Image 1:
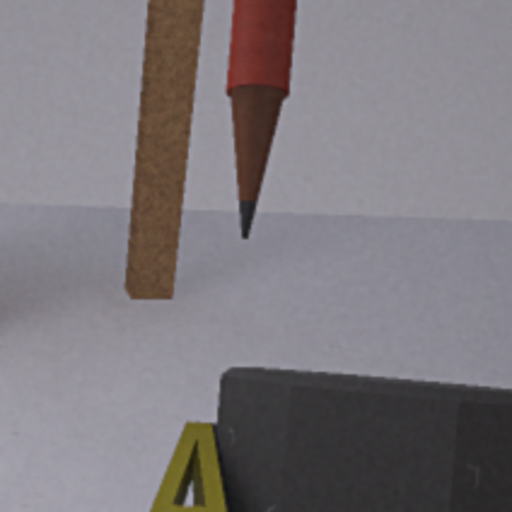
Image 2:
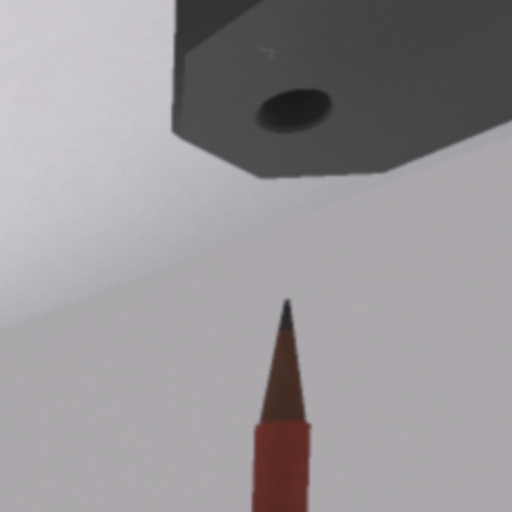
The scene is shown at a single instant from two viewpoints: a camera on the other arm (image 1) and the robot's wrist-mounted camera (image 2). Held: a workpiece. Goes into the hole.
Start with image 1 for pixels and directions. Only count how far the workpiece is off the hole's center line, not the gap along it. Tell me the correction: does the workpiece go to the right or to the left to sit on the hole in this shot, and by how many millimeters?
To the right, 15.0 millimeters

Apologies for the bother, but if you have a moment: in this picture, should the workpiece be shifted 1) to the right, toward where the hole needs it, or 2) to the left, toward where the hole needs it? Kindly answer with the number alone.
1

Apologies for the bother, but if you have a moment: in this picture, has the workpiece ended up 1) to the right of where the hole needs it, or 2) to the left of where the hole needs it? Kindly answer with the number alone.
2

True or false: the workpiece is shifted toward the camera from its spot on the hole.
True
